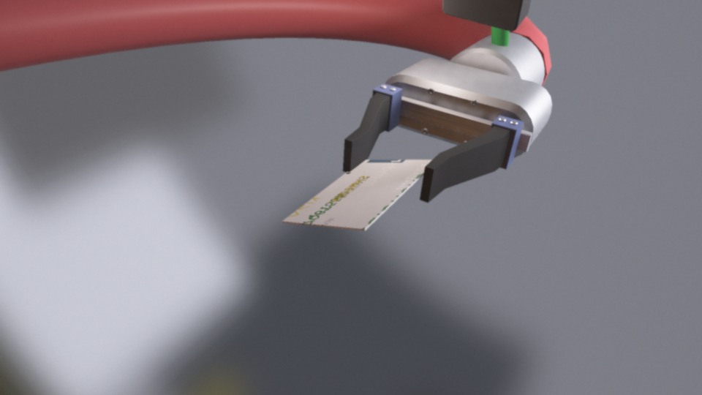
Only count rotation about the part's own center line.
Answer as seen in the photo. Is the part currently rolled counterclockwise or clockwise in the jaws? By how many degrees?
Counterclockwise, 19°
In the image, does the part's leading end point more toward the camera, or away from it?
Toward
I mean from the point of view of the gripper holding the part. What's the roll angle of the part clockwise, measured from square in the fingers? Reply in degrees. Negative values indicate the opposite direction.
19
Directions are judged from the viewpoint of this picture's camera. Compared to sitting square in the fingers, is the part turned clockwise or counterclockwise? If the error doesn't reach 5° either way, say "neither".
Counterclockwise
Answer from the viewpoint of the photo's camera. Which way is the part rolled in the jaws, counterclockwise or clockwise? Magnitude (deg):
Counterclockwise, 19°
